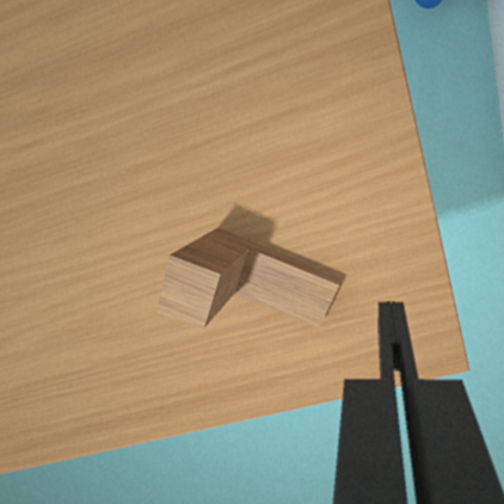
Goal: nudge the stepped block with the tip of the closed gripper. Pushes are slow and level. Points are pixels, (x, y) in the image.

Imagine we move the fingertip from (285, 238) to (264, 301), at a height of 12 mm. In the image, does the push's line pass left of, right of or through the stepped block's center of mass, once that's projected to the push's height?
Right of it

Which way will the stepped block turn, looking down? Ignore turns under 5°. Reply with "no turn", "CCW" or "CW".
CW
